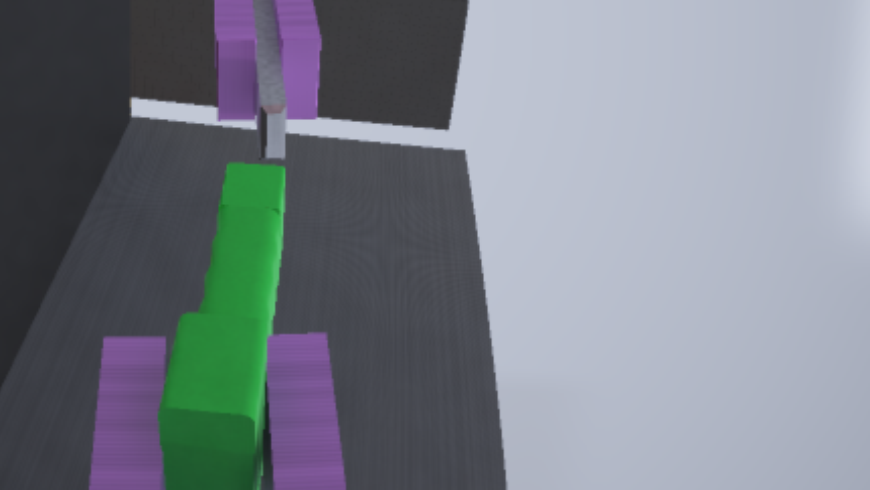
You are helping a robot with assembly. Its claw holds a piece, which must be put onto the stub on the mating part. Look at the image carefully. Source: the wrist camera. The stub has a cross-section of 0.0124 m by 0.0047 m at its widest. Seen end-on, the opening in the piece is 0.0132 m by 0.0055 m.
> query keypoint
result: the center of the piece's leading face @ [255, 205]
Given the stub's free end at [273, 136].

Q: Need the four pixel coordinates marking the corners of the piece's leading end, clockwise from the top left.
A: [227, 161], [285, 164], [282, 246], [227, 242]
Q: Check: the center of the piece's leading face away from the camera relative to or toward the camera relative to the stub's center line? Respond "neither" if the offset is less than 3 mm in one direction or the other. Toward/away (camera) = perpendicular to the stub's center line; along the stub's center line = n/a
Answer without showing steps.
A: Toward
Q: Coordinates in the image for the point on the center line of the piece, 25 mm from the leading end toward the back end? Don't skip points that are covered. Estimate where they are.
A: [237, 319]
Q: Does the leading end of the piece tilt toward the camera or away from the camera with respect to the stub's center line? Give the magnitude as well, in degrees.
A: 1.5° away
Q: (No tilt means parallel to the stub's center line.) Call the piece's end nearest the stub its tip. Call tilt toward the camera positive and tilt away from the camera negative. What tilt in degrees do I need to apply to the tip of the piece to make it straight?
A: +1.5°
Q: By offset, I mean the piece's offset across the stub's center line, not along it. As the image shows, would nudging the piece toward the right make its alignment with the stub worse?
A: No
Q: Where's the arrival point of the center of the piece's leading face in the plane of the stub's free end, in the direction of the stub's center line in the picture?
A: [248, 111]
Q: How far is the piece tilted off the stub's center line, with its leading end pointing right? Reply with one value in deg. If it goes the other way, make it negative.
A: 8.1
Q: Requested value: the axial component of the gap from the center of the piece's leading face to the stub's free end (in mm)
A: 25.8
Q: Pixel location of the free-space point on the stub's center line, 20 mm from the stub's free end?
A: [280, 207]
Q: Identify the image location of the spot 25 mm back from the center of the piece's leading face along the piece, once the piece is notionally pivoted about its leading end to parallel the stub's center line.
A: [263, 321]
